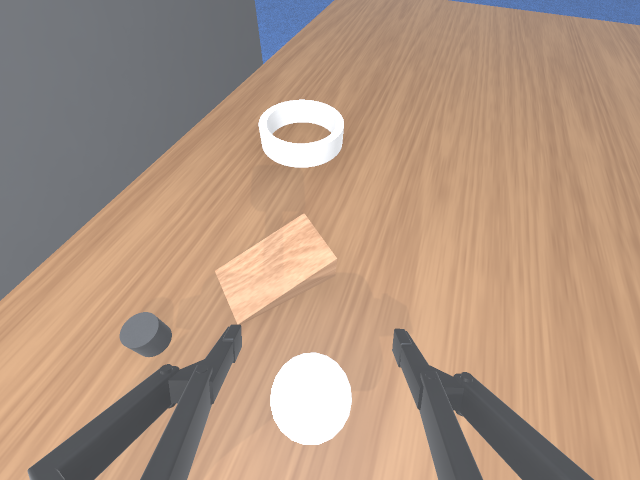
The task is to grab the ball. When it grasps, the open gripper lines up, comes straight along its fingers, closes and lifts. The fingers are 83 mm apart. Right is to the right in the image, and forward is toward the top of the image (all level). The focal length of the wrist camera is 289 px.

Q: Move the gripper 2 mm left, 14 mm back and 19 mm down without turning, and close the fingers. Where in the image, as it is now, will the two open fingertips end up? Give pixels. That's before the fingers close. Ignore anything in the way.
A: [240, 371] and [385, 375]

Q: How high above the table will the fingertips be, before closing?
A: 25 mm

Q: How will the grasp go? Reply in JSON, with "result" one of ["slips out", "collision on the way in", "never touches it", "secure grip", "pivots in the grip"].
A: {"result": "secure grip"}

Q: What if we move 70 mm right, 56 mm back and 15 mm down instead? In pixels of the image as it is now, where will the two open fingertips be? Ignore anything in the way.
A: [376, 462] and [548, 467]

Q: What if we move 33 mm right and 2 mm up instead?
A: [302, 335] and [454, 339]

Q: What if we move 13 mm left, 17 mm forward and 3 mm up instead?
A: [222, 303] and [366, 307]

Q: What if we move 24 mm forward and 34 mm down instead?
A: [257, 316] and [376, 319]

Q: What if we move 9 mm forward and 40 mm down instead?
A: [255, 341] and [378, 345]

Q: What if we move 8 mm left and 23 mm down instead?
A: [236, 347] and [371, 351]
